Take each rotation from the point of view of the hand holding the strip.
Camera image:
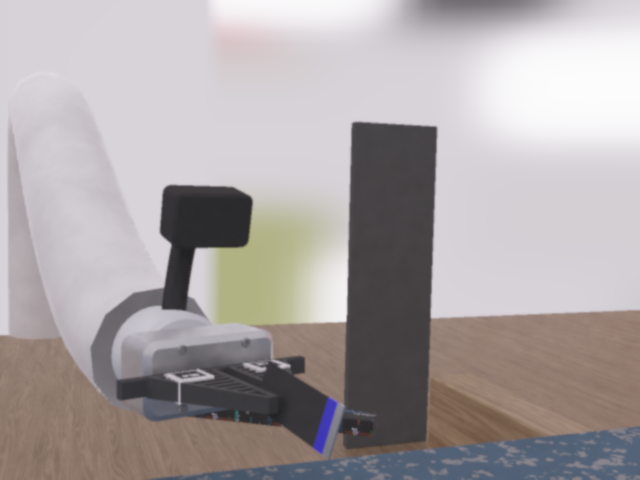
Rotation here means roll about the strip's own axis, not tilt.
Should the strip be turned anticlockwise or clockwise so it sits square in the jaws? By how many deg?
clockwise, 14.6°
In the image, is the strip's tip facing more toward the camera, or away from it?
toward
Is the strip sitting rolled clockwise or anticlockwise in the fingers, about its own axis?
anticlockwise
